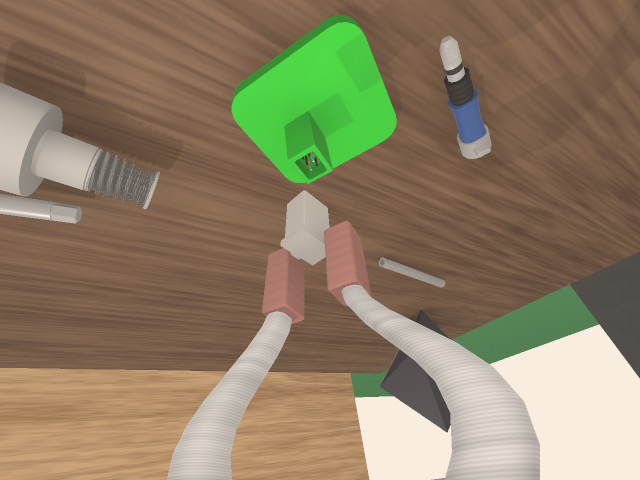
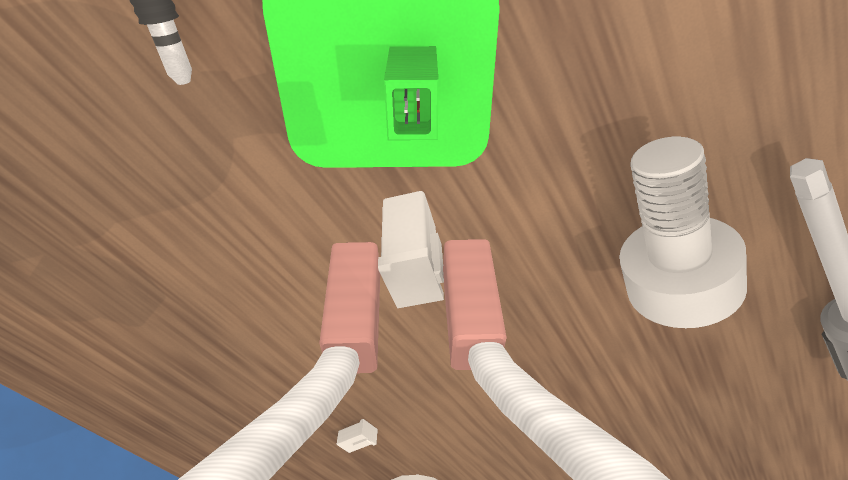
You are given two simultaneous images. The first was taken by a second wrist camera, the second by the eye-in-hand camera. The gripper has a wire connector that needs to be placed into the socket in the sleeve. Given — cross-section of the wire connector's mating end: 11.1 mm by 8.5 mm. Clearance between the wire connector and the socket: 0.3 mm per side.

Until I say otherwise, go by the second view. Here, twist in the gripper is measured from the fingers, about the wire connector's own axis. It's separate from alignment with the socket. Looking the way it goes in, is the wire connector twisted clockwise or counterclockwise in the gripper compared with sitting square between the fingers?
It's twisted counterclockwise in the gripper.
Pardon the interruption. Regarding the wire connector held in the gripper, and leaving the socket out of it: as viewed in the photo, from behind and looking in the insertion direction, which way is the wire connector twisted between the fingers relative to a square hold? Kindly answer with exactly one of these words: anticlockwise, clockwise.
anticlockwise
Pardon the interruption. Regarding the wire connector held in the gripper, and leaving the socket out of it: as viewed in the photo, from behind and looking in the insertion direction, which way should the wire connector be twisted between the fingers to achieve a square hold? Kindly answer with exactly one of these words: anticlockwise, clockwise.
clockwise
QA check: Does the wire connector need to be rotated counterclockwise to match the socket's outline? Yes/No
No
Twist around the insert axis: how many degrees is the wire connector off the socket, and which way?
14°, counterclockwise
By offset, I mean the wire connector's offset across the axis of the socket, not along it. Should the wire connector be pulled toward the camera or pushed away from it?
pulled
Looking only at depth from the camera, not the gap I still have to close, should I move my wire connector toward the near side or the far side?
Toward the near side.
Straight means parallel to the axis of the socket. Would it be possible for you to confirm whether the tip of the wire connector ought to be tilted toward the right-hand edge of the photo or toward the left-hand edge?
It ought to be tilted toward the right-hand edge.
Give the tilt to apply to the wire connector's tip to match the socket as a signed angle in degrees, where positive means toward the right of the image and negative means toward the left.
+2°
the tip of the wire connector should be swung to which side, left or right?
right
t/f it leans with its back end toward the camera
false
